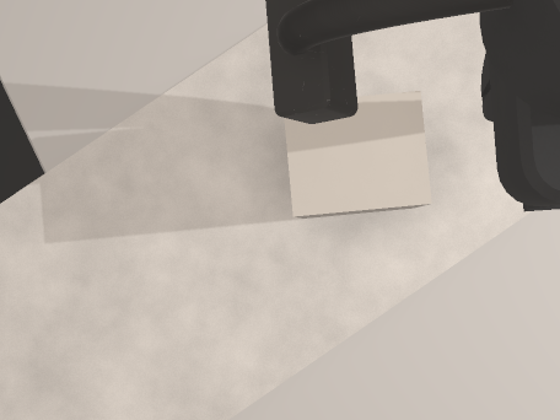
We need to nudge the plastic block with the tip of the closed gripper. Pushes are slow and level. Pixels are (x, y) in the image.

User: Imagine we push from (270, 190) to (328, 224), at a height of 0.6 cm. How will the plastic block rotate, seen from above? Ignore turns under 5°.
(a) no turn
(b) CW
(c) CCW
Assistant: c
